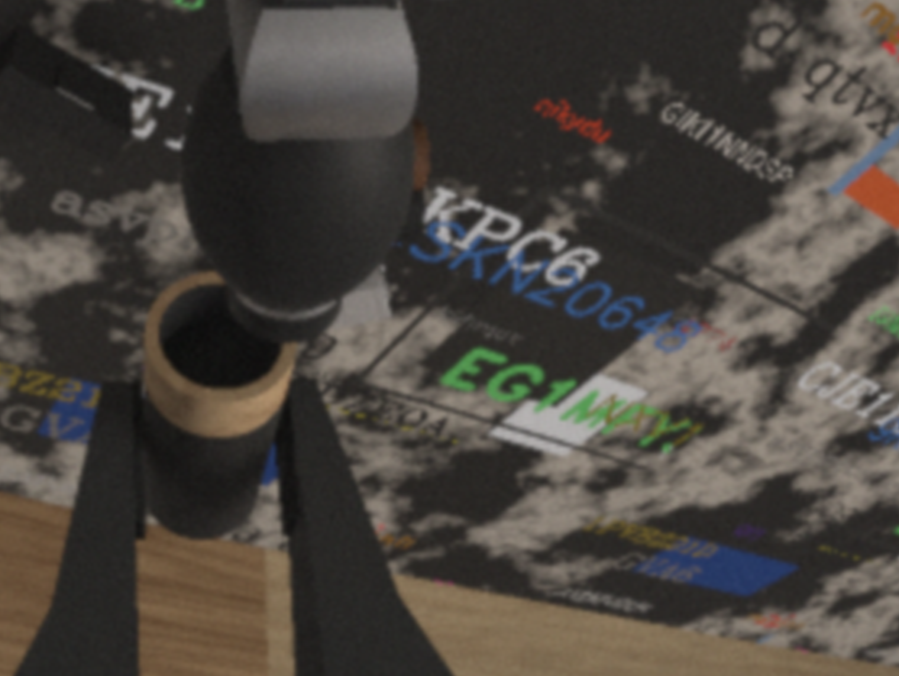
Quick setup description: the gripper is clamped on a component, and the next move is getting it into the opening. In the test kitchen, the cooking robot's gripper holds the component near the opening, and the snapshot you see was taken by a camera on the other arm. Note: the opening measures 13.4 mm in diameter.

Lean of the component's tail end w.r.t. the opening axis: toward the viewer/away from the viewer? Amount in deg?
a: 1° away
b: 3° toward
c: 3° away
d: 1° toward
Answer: c
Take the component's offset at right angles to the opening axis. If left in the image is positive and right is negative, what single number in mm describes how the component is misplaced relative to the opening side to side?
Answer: -6 mm
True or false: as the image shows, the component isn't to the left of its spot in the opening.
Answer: True
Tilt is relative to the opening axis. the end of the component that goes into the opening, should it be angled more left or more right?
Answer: left
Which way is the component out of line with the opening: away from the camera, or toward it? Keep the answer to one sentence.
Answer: It is out of line away from the camera.
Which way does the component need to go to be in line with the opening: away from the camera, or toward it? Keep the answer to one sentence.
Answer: It needs to go toward the camera.
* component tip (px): [284, 298]
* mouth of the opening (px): [221, 334]
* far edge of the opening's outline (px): [231, 283]
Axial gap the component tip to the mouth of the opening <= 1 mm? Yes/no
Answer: no
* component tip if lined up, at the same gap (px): [225, 301]
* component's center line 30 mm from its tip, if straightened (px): [328, 90]
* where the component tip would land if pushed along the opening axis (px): [277, 331]
